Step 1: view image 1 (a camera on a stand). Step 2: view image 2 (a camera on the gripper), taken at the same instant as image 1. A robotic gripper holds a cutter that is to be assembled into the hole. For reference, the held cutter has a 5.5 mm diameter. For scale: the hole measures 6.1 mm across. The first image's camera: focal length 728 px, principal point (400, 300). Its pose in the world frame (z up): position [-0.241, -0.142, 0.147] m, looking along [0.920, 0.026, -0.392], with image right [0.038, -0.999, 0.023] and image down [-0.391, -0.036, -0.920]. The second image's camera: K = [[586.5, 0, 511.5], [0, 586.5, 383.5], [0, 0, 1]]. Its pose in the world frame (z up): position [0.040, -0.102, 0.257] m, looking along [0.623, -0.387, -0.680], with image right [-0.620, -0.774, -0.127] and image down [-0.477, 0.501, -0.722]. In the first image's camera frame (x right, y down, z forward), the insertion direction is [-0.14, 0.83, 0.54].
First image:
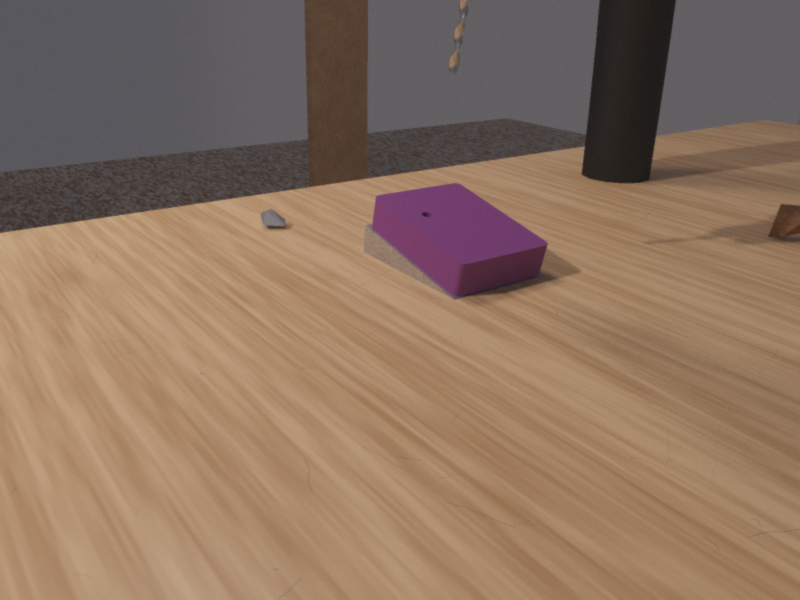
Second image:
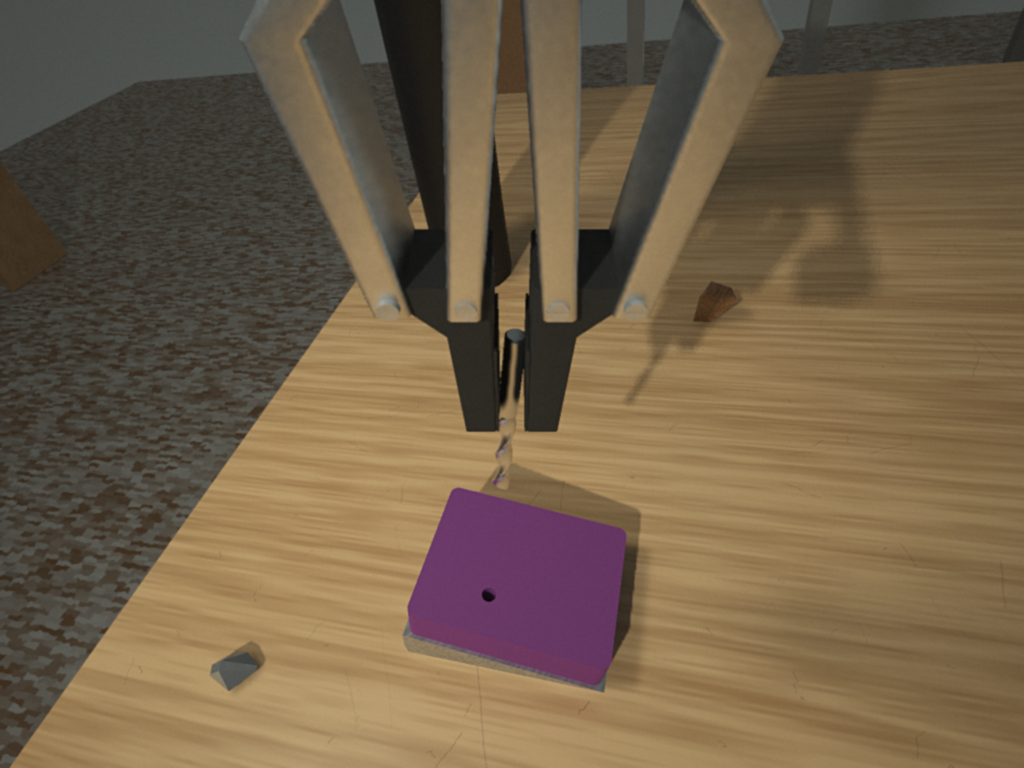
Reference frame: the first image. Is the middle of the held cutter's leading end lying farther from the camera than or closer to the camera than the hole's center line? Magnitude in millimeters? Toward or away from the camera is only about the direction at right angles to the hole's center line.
0 mm

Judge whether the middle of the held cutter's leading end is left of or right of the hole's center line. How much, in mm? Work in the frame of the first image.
0 mm

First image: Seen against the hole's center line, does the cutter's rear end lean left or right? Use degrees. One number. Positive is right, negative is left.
0
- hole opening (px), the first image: (427, 214)
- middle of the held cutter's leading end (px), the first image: (452, 72)
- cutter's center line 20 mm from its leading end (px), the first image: (459, 31)
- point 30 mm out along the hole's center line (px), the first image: (435, 165)
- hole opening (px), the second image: (488, 594)
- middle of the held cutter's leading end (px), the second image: (500, 484)
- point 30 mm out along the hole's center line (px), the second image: (492, 560)
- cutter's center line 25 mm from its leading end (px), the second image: (505, 434)
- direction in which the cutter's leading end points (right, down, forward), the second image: [-0.07, 0.69, 0.72]
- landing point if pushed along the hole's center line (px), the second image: (489, 594)
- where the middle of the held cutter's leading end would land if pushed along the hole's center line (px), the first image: (427, 214)
